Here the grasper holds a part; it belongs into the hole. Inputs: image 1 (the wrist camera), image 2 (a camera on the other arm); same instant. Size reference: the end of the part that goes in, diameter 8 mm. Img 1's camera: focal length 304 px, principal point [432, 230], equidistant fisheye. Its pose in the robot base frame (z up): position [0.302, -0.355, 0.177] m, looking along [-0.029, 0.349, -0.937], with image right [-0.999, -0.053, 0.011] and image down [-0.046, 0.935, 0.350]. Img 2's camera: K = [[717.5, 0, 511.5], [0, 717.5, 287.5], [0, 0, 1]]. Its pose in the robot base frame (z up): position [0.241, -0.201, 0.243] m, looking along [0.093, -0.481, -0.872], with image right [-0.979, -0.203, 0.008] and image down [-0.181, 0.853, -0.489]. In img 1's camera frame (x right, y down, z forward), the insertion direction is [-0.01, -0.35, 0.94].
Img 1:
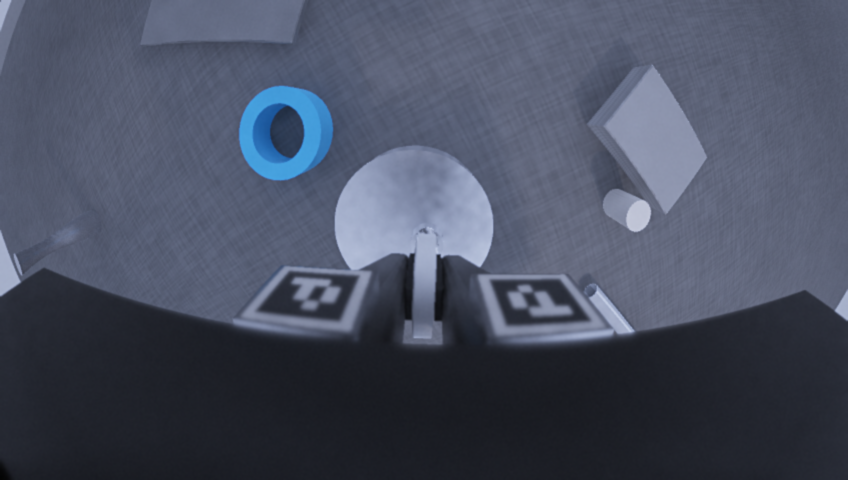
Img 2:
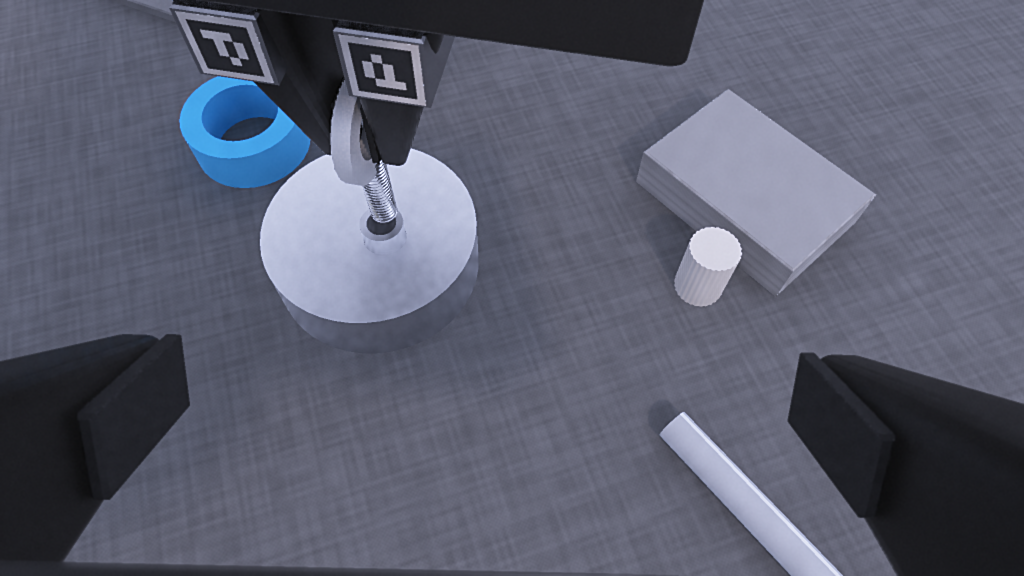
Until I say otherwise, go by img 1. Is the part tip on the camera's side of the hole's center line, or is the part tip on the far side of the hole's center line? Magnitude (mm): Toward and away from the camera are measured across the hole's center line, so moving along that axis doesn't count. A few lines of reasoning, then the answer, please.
Img 1: leading end at [426, 236], hole at [426, 245]
Img 2: leading end at [384, 212], hole at [381, 222]
Let g be the gap along the axis, d the offset away from img 1's camera, and s the offset to the right in img 1
s ≈ -0.1 mm
In img 1 it looks -3.2 mm out along the axis: 0.4 g + 0.92 d = -3.2
In img 2 it looks 2.7 mm out along the axis: 0.58 g - 0.72 d - 0.37 s = 2.7
Solving: g = 0.2 mm, d = -3.6 mm
=> camera's side, 3.6 mm
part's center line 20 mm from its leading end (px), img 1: [425, 260]
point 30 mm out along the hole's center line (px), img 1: [426, 286]
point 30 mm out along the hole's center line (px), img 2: [363, 155]
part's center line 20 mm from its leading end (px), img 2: [372, 168]
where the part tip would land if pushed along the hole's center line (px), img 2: [384, 212]
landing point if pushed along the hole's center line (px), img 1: [426, 236]

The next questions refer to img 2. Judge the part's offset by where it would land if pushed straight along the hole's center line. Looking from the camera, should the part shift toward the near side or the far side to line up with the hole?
Near side

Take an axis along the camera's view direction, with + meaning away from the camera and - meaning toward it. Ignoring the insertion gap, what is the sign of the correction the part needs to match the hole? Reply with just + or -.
-

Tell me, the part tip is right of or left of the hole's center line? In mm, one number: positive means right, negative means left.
1.6

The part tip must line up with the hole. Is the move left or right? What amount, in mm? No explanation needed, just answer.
left, 1.6 mm

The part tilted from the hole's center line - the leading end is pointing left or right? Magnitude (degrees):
right, 1 degree
